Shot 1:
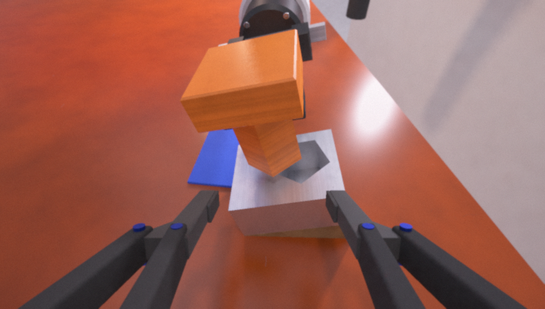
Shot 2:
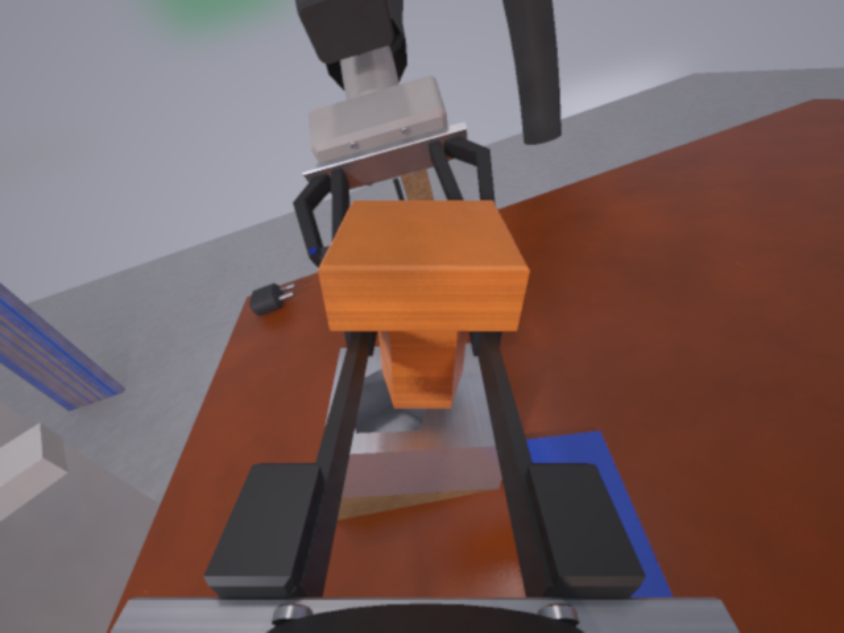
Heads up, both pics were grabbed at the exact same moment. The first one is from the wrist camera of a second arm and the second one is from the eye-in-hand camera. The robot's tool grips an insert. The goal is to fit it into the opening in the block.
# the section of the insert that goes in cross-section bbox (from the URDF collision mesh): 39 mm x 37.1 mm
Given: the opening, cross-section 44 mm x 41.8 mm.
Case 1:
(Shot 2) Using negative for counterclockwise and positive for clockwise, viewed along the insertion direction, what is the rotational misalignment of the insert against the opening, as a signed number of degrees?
+3.5°

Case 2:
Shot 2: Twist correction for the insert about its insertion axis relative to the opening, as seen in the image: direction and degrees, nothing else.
counterclockwise 3.5°

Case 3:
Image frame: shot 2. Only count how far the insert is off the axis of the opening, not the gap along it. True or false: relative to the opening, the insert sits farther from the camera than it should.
True

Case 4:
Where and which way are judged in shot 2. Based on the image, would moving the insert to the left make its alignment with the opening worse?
No

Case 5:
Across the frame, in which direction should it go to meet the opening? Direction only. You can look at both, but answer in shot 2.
left

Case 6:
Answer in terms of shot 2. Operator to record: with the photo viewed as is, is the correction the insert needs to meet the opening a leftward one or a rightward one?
Leftward
